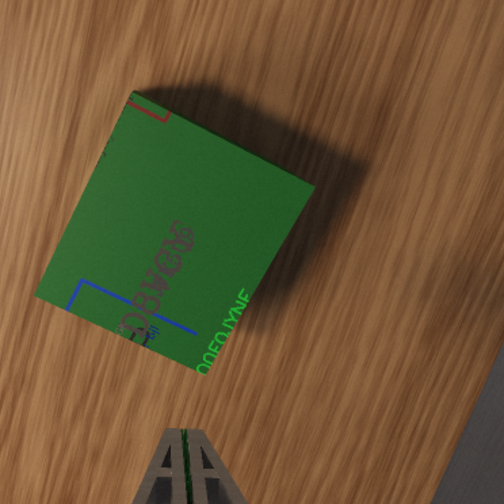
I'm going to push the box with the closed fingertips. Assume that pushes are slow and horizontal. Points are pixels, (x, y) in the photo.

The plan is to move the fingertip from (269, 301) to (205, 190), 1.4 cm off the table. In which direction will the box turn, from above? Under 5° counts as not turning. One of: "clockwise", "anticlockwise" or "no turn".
anticlockwise
